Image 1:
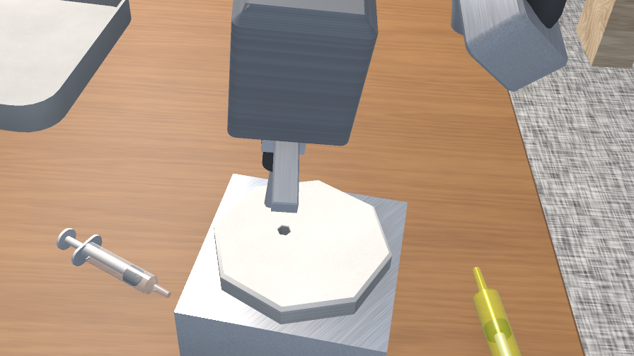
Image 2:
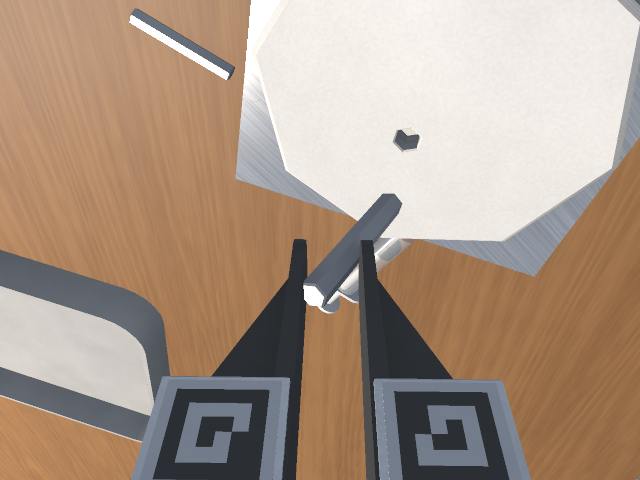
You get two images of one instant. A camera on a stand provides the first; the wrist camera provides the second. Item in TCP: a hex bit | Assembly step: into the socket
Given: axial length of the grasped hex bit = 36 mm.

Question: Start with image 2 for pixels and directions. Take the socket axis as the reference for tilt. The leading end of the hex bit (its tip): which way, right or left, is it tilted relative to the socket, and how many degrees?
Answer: Right, 15°
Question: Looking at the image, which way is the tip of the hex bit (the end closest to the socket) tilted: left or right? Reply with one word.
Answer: right
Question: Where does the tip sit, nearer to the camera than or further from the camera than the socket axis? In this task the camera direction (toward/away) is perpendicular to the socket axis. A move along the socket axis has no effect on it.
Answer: Further
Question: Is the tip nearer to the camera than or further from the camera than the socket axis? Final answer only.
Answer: Further
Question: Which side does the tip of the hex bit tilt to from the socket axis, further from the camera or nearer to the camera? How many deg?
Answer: 6 degrees further
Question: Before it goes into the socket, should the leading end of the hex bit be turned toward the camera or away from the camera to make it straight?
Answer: toward
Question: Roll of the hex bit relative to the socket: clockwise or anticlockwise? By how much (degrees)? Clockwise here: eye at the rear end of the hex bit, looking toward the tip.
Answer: 1 degree anticlockwise
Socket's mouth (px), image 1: [284, 230]
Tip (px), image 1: [270, 205]
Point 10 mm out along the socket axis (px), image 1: [284, 215]
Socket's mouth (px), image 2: [407, 140]
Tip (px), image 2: [391, 202]
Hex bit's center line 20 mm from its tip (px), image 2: [352, 249]
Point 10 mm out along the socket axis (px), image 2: [400, 164]
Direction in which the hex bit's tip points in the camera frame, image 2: [0.47, -0.51, 0.72]
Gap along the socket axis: 15.5 mm
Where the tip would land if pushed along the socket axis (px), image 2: [401, 163]
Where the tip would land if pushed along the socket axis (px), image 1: [269, 228]
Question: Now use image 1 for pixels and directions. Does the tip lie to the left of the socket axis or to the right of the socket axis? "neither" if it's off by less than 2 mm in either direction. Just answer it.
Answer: Left
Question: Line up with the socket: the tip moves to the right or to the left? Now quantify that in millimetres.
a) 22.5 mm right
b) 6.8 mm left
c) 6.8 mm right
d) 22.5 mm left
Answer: c
